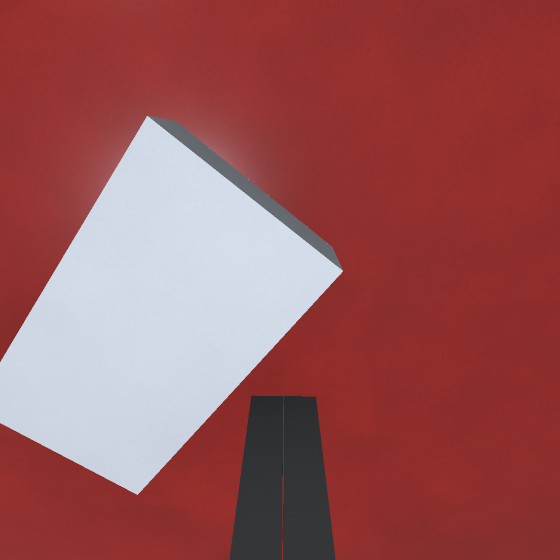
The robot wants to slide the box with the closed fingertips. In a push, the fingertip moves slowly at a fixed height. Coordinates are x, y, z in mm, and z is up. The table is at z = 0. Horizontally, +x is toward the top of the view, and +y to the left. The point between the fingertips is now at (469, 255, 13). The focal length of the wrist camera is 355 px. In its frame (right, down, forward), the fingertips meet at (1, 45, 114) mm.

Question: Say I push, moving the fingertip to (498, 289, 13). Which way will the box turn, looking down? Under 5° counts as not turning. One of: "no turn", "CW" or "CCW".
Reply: no turn
